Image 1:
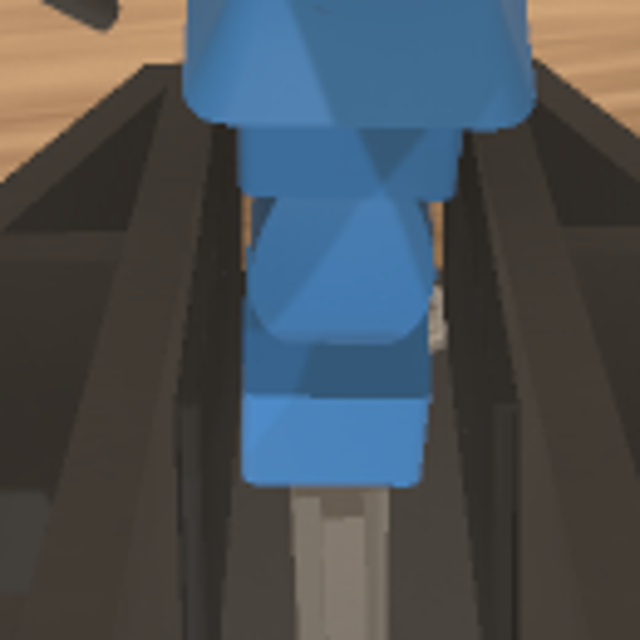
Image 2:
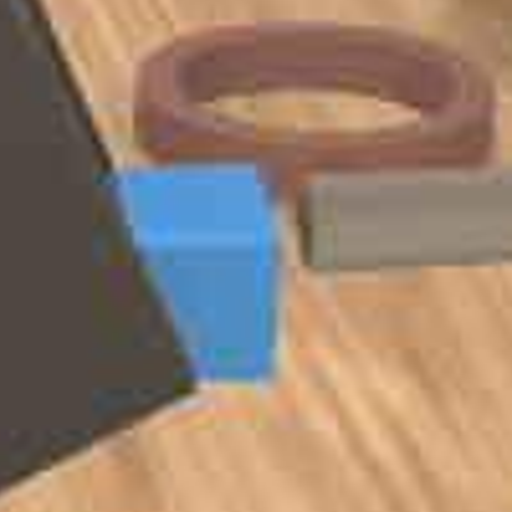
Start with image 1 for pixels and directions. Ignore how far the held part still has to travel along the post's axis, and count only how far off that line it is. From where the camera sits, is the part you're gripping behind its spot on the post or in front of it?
Behind

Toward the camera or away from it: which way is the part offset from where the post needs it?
Away

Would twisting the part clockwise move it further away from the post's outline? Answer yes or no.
Yes

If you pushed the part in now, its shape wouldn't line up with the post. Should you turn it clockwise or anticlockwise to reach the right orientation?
Turn it anticlockwise.

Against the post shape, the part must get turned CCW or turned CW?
CCW

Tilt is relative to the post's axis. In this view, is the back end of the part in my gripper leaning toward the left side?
No

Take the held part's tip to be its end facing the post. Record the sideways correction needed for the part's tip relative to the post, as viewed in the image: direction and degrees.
Right, 3°

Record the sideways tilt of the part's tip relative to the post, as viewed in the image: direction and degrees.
Left, 3°
